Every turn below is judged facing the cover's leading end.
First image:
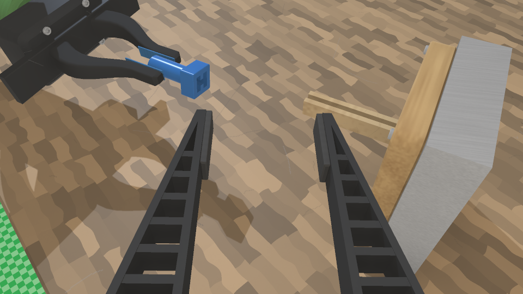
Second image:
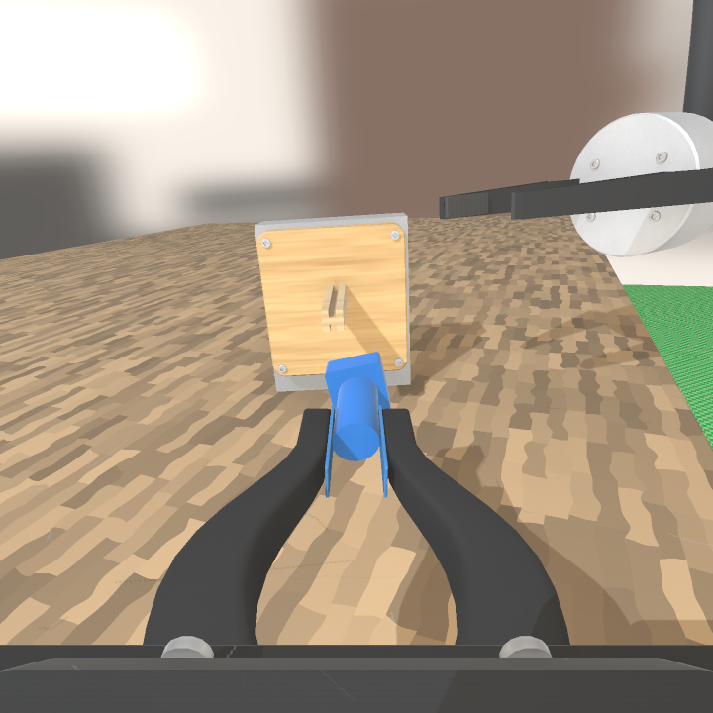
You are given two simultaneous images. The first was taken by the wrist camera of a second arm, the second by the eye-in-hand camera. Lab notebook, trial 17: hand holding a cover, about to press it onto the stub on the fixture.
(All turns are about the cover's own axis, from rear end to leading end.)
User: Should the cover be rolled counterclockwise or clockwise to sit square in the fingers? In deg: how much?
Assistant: 13.1 deg counterclockwise
